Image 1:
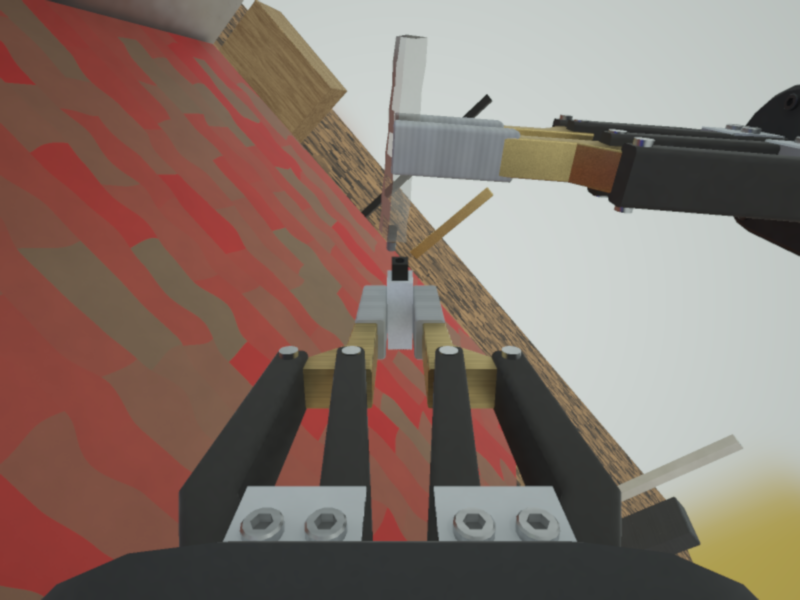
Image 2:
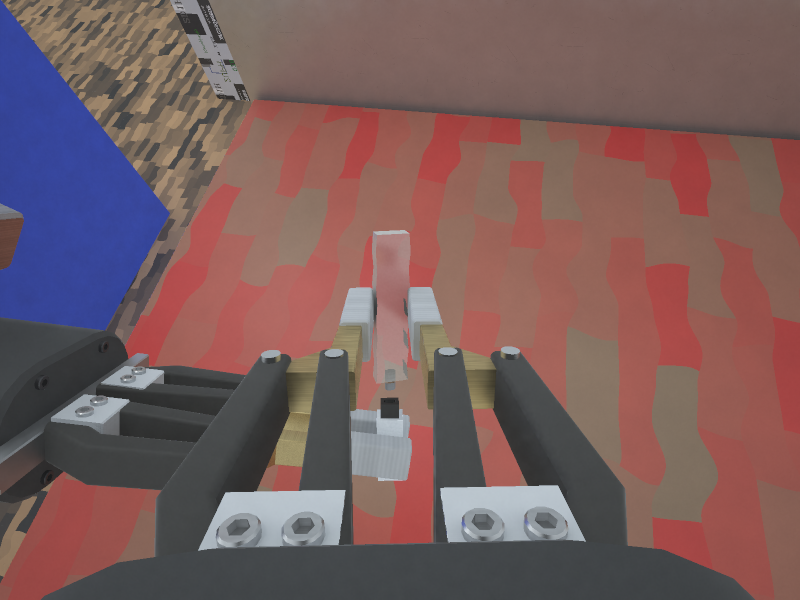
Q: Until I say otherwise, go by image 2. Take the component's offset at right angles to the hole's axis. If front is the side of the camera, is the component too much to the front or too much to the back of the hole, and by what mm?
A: Too much to the back, 3 mm.

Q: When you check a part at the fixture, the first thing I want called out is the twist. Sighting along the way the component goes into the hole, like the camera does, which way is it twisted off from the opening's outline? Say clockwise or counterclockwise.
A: counterclockwise

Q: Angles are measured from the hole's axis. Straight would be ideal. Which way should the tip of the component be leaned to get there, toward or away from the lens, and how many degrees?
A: Toward the lens, 6°

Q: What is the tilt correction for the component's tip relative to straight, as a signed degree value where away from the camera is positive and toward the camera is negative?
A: -6°

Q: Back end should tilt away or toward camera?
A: away

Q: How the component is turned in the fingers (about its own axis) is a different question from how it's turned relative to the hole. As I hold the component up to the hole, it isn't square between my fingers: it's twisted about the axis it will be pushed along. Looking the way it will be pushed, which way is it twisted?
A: Counterclockwise

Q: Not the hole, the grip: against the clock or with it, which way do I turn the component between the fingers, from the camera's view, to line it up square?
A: with
